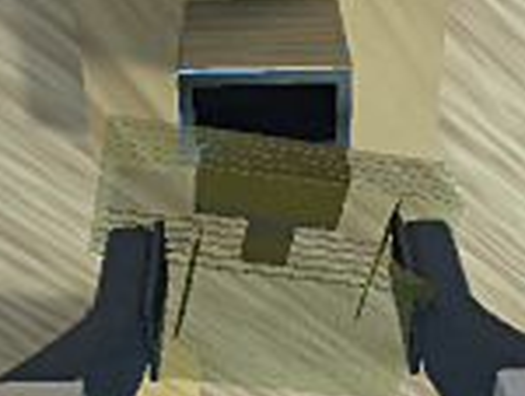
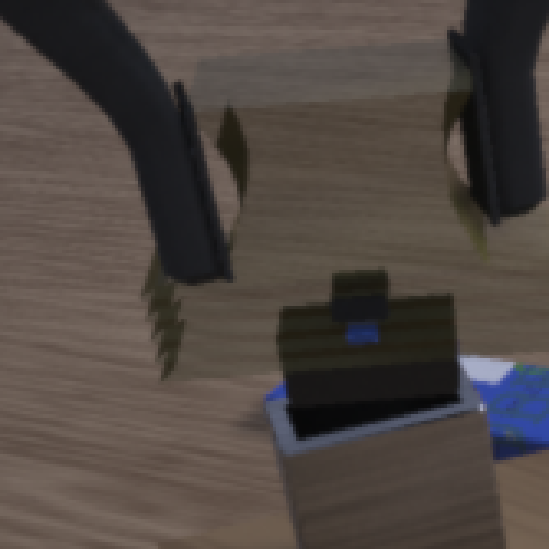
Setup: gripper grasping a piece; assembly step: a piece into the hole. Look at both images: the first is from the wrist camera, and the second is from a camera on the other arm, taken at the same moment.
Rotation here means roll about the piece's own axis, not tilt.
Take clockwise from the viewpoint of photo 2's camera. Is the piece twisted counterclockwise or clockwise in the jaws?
clockwise

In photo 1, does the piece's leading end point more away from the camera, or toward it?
away

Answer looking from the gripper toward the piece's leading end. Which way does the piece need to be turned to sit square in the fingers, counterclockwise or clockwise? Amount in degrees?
counterclockwise, 13 deg

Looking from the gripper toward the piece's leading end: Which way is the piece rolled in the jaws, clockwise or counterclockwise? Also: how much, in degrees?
clockwise, 13 deg
